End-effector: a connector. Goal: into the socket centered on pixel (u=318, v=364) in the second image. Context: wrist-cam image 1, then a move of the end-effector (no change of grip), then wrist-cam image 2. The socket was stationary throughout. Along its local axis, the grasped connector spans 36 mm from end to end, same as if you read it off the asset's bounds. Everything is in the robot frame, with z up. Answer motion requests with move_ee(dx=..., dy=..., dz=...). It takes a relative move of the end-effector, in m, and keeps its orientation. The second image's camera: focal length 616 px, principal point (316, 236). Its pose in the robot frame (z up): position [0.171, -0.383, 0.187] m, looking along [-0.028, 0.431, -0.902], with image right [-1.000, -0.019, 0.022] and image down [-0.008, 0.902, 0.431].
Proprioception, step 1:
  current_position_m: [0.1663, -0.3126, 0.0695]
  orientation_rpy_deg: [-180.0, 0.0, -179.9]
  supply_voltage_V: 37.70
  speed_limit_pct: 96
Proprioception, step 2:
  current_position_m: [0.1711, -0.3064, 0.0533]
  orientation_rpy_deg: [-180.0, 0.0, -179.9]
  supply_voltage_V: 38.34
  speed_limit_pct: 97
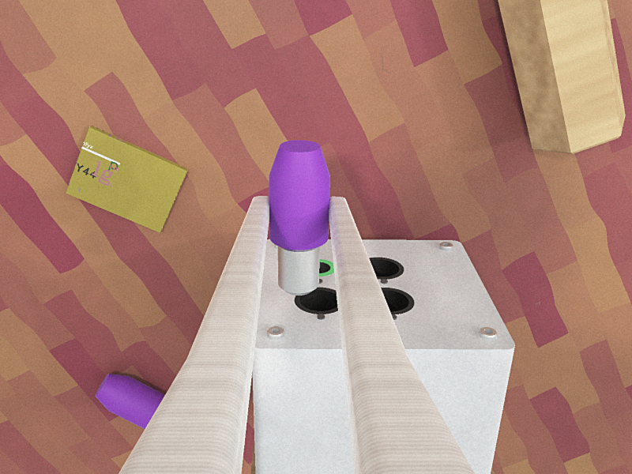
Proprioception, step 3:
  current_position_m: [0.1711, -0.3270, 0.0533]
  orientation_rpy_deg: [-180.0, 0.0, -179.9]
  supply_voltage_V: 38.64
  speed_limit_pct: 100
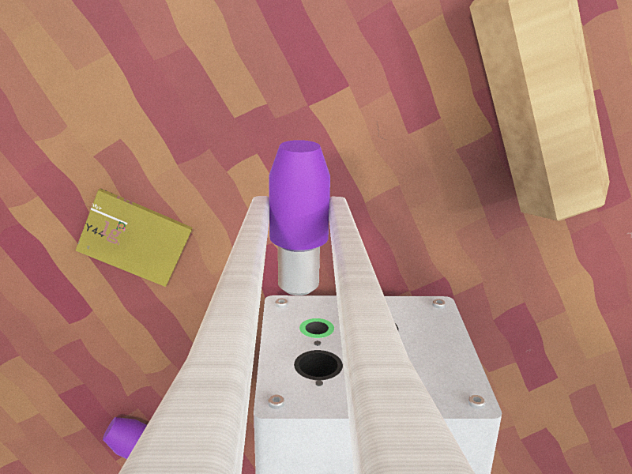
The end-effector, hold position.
move_ee(dx=0.0000, dy=0.0000, dz=0.0000)
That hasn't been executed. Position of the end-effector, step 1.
[0.1663, -0.3126, 0.0695]
